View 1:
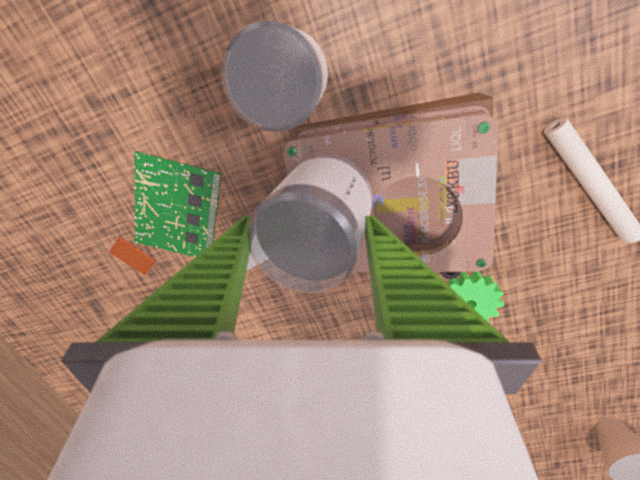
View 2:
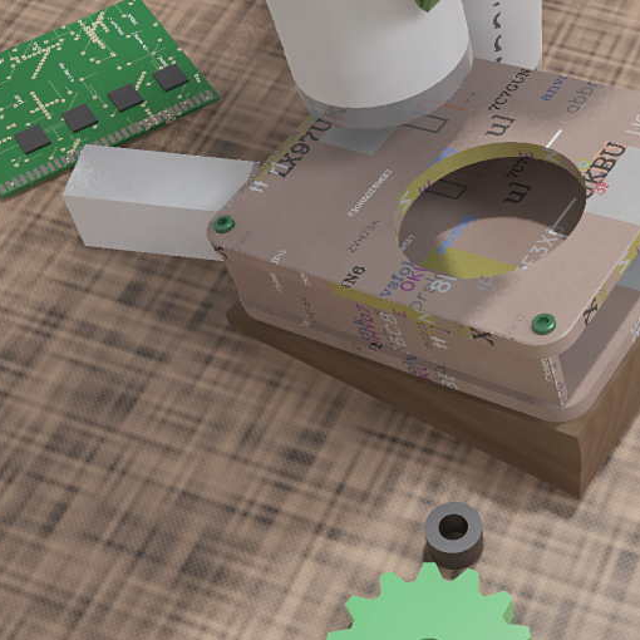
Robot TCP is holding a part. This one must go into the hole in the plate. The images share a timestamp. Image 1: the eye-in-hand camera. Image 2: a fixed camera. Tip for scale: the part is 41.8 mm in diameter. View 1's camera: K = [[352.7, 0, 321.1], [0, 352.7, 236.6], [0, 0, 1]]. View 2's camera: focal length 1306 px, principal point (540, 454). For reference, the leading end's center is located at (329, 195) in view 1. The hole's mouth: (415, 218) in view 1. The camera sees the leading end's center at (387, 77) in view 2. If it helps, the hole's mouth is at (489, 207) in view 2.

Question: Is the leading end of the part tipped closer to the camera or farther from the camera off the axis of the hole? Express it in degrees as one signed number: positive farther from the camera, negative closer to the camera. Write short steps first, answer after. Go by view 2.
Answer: Leading end at (387, 77)
10 mm back along its center line: (377, 41)
If it were straight, that would be at (375, 41)
The difference has a component of 0.3 px closer to the camera
At about 2.45 px/mm, that's 0.3 / 2.45 = 0.1 mm
Its rear end leans asin(0.1 / 10) = 1° that way, so its leading end points farther from the camera
Answer: 1
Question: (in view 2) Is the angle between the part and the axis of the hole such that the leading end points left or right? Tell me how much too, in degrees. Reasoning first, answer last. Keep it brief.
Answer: Leading end at (387, 77)
10 mm back along its center line: (377, 41)
If it were straight, that would be at (375, 41)
The difference has a component of 1.6 px right
At about 4.34 px/mm, that's 1.6 / 4.34 = 0.4 mm
Its rear end leans asin(0.4 / 10) = 2° that way, so its leading end points left
Answer: Left, 2 degrees
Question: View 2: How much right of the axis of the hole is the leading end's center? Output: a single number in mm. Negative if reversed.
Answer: -13.4
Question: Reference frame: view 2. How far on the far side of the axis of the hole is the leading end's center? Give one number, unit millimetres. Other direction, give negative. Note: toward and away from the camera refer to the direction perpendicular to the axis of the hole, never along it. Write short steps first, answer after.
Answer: View 2: leading end at (387, 77), hole at (489, 207)
View 1: leading end at (329, 195), hole at (415, 218)
Let g be the gap along the axis, d the offset away from view 2's camera, and s the offset to the right in view 2
s ≈ -13.4 mm
In view 2 it looks 35.4 mm out along the axis: 0.77 g + 0.64 d + 0.02 s = 35.4
In view 1 it looks -7.8 mm out along the axis: 0.44 g - 0.54 d - 0.72 s = -7.8
Solving: g = 11.6 mm, d = 41.8 mm
Answer: 41.8
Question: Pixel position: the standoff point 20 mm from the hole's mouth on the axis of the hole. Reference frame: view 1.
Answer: (414, 237)
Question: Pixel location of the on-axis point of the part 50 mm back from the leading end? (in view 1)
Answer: (300, 246)
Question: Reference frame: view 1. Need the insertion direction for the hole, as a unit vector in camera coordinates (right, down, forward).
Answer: [0.26, -0.48, 0.83]
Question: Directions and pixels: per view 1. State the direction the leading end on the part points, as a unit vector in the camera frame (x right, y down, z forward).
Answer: [0.23, -0.47, 0.85]
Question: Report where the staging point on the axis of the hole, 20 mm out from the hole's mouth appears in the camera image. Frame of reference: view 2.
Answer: (468, 136)
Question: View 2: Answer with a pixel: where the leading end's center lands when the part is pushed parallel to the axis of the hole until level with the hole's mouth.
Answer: (400, 117)
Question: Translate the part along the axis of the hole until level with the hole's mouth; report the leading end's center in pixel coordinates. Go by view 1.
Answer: (335, 187)
